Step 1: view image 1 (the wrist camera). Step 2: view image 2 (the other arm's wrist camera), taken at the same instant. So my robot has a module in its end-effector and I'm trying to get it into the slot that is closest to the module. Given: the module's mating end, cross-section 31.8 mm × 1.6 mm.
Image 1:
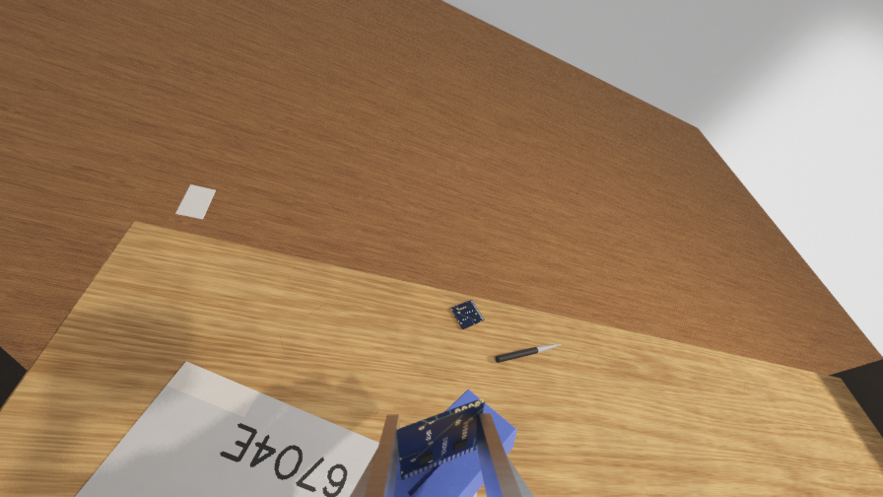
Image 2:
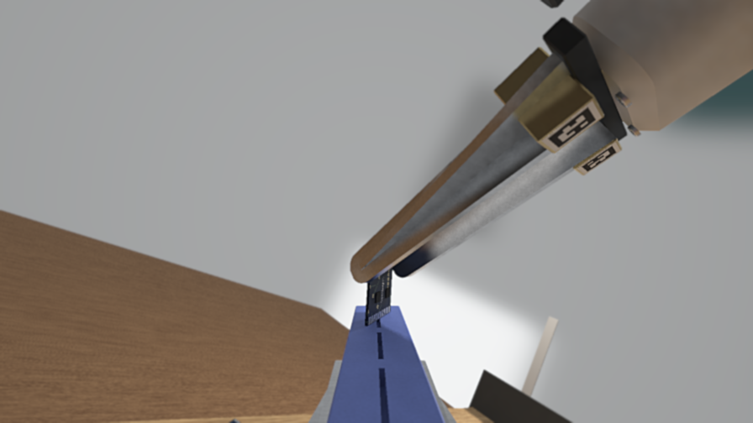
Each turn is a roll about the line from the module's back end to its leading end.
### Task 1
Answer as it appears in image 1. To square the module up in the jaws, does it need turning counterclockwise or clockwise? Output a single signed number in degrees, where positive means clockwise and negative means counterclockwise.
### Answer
20.0
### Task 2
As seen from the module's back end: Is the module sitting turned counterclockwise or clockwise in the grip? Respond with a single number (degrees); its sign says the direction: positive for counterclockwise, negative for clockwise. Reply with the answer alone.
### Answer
20.0
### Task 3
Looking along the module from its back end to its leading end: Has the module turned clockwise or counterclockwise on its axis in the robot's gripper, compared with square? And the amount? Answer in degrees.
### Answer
20.0° counterclockwise
